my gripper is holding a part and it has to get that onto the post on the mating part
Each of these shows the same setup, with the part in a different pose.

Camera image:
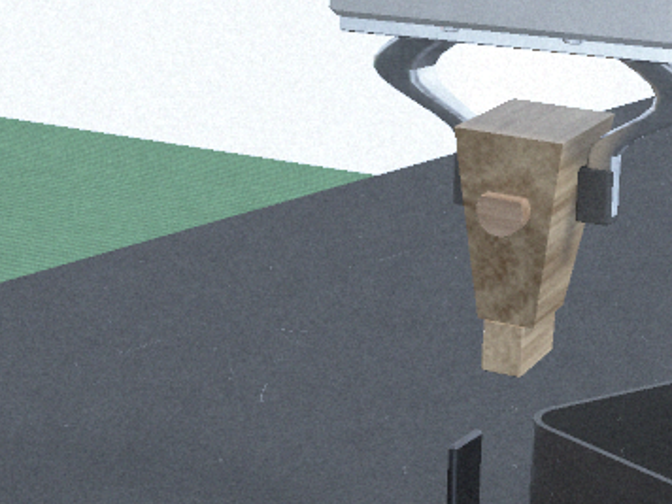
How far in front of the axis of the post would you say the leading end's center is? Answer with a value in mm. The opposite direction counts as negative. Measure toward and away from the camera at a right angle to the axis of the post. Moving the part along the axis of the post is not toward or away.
+11.4
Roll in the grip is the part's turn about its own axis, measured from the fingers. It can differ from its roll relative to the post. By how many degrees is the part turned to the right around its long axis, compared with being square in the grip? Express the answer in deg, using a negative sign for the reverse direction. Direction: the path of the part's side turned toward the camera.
+4
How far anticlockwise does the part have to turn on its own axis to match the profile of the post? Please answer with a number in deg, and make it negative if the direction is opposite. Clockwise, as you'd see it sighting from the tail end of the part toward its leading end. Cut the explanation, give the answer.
-4
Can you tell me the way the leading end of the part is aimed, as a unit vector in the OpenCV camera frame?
[-0.07, 0.93, 0.36]

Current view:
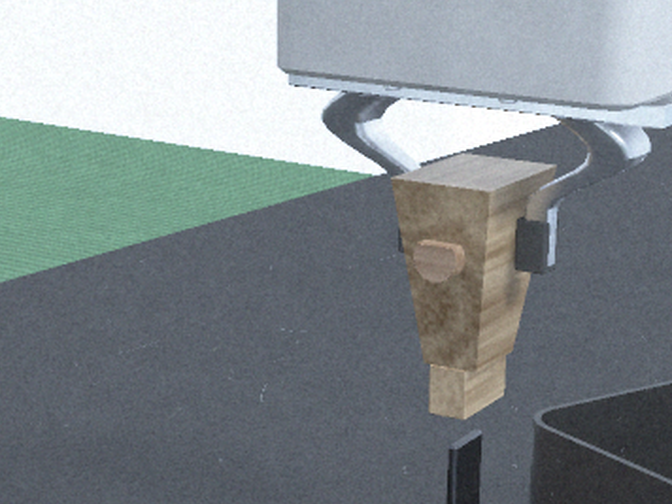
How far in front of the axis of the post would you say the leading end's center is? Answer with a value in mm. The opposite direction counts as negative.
0.0
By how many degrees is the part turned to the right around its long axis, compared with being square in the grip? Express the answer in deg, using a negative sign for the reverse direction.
0
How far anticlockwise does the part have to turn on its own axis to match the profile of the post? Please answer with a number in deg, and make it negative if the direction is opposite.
0
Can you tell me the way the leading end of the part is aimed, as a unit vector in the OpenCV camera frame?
[-0.04, 0.95, 0.31]

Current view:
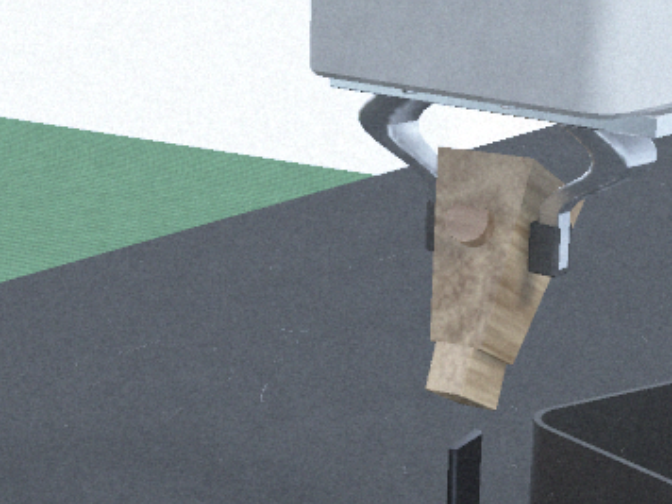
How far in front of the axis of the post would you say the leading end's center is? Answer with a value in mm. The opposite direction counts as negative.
+0.5
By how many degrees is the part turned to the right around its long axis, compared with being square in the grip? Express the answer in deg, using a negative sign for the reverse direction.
+10
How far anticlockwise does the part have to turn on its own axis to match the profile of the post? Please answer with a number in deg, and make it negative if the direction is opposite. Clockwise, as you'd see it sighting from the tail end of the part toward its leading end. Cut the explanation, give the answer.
0
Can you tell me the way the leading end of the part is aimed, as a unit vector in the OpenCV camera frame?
[-0.22, 0.97, -0.08]

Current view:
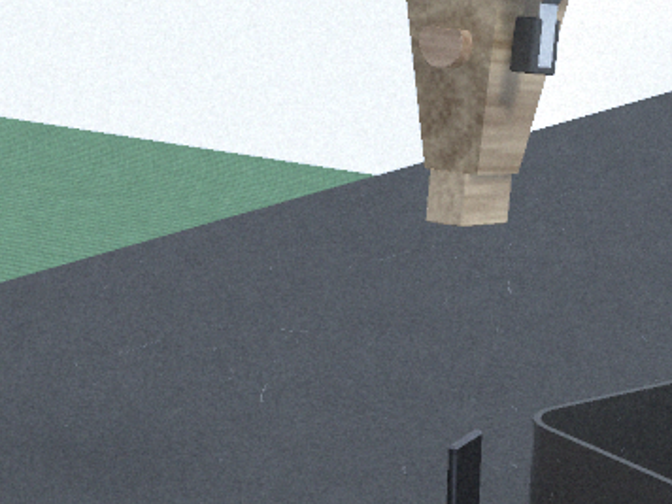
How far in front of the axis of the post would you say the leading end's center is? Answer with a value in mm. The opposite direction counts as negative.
+4.3
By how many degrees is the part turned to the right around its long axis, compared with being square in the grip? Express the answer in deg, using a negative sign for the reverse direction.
+24
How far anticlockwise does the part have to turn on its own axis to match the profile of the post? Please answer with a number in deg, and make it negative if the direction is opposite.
+3
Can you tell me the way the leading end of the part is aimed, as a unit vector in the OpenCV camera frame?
[-0.09, 0.98, 0.19]

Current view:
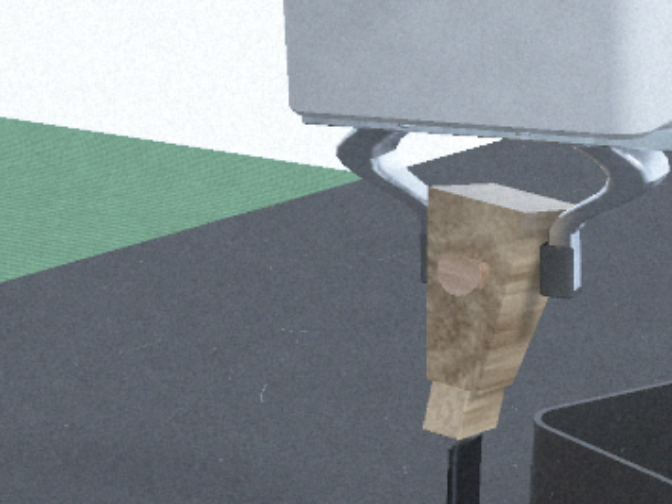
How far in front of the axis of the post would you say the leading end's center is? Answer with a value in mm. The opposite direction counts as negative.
+3.7
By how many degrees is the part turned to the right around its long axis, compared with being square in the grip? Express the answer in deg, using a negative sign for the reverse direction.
+1
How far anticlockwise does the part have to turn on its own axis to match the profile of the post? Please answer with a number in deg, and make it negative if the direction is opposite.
0
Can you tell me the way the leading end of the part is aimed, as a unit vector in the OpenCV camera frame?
[-0.20, 0.95, 0.22]

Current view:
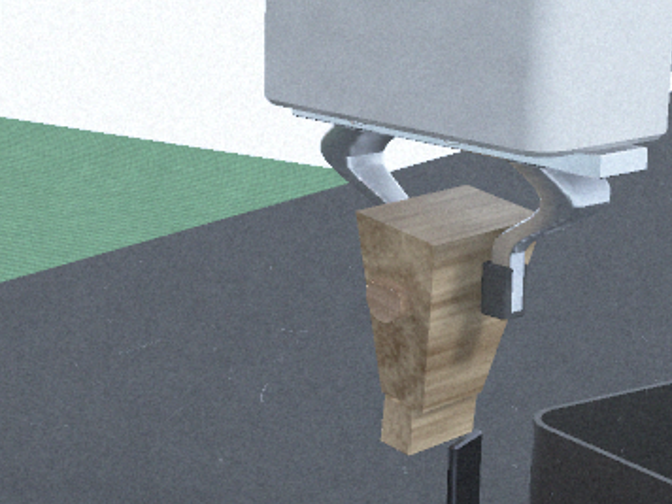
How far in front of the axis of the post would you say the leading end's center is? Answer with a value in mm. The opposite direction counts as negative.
+3.9
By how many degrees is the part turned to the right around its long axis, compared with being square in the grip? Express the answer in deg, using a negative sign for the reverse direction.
0
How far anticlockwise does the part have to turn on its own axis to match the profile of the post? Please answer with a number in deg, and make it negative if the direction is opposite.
+16
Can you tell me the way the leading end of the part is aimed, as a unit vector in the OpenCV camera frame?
[-0.11, 0.90, 0.42]
